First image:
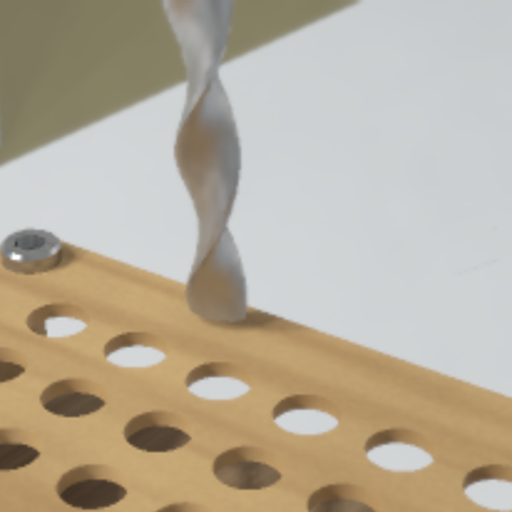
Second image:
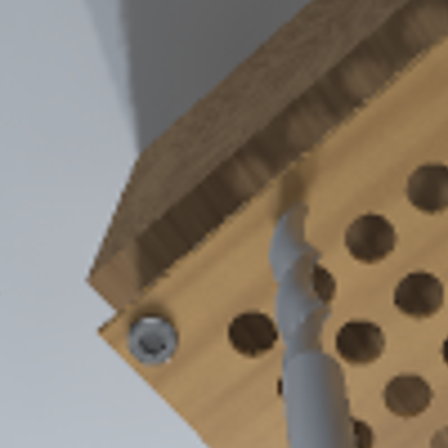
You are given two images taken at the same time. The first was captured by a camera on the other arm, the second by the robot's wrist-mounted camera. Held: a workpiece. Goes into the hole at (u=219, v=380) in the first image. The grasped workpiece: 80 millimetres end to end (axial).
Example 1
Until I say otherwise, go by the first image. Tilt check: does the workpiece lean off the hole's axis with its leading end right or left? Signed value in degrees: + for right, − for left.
3
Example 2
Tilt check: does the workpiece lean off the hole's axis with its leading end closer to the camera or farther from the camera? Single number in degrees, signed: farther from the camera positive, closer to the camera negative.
5
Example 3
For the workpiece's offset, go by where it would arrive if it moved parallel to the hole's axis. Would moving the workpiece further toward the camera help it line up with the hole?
Yes
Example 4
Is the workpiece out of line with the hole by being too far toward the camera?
No
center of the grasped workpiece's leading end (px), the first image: [217, 311]
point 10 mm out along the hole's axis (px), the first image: [218, 292]
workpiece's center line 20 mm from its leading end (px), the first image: [206, 138]
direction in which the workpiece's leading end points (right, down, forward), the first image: [0.07, 0.69, 0.72]
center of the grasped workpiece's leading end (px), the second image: [291, 222]
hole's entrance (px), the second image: [370, 238]
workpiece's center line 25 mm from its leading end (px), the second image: [302, 301]
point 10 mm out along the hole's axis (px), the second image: [373, 263]
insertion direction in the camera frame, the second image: [0.00, -0.48, 0.88]
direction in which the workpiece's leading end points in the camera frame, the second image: [-0.06, -0.54, 0.84]
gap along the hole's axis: 1.4 mm
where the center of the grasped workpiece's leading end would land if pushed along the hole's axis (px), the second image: [291, 218]
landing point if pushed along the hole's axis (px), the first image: [217, 323]
